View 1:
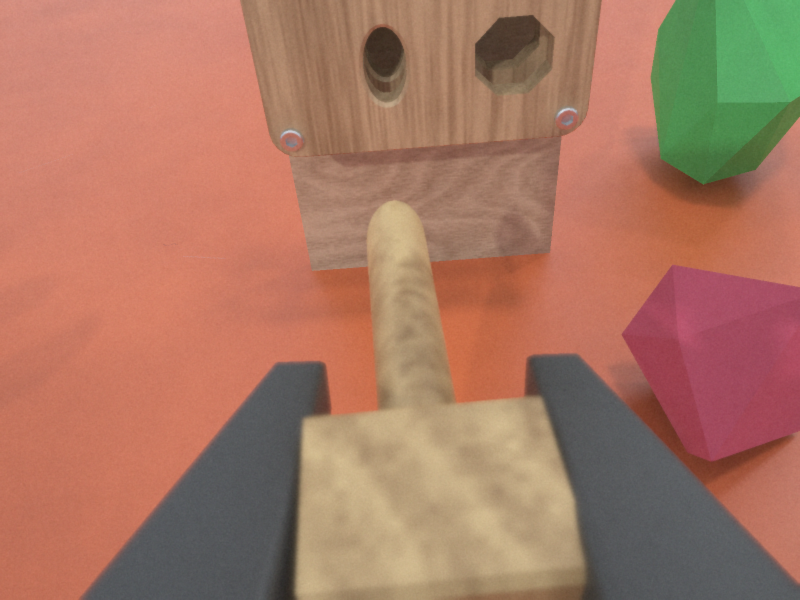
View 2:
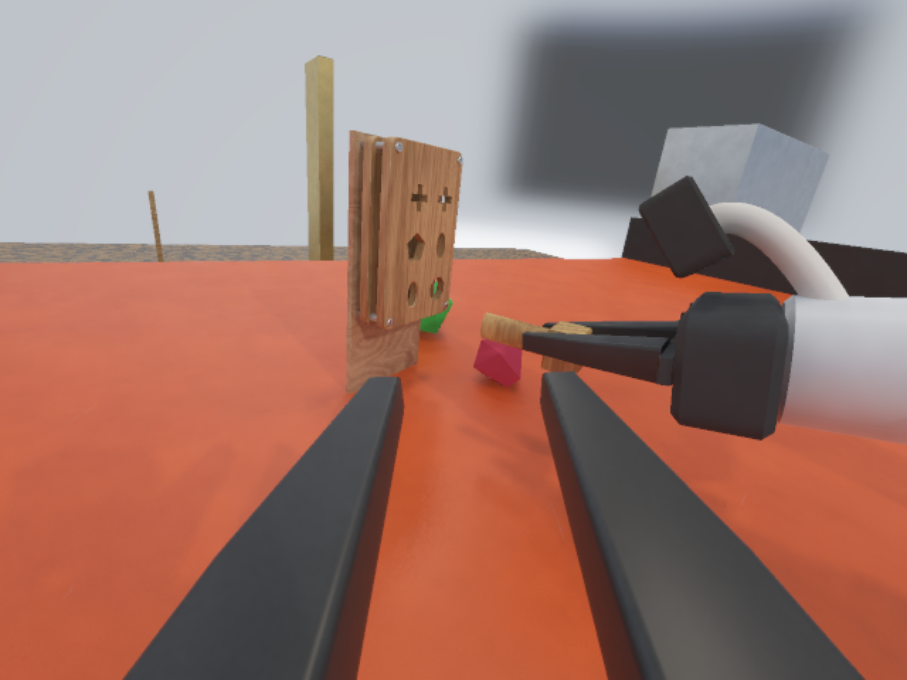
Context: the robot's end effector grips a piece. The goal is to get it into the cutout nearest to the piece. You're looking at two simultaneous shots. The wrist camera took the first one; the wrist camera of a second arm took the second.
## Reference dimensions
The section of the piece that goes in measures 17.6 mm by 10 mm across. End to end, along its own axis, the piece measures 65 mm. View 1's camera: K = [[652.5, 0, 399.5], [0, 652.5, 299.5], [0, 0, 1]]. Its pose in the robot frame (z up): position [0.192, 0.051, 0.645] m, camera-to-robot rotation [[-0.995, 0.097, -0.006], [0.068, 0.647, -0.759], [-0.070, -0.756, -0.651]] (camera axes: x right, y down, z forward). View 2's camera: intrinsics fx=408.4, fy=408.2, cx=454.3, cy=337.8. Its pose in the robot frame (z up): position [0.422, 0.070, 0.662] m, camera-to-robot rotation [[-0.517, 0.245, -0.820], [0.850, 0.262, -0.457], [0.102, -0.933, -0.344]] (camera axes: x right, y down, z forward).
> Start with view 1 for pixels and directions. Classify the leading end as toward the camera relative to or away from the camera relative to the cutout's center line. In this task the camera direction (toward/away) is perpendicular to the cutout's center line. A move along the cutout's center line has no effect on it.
Away
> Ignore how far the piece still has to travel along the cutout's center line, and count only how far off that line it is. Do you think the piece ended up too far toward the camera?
No
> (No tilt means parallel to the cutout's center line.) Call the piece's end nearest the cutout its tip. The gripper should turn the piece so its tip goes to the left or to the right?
So the tip goes to the right.
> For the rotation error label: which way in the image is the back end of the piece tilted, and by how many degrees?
Right, 3°
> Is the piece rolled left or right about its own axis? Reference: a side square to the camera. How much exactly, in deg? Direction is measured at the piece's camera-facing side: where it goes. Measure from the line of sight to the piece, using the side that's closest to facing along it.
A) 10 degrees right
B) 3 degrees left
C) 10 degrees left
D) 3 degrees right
D
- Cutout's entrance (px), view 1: (384, 67)
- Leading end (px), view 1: (396, 245)
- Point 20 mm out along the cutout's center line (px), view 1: (386, 103)
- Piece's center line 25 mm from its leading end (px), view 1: (409, 349)
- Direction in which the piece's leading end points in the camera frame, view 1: [-0.08, -0.65, 0.76]
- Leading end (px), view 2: (484, 325)
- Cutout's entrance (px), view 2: (412, 294)
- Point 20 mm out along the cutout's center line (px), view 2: (435, 300)
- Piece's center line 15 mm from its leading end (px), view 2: (505, 331)
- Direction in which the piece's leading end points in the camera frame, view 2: [-0.85, -0.26, 0.45]
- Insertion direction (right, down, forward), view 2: [-0.83, -0.27, 0.49]
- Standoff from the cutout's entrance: 60.3 mm
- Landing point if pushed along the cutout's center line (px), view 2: (412, 304)
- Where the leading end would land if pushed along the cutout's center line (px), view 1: (389, 97)
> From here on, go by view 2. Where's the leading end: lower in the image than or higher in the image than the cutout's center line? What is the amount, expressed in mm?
6.8 mm lower
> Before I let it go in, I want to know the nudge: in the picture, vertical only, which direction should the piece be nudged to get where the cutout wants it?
Up
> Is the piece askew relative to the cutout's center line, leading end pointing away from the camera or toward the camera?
Toward
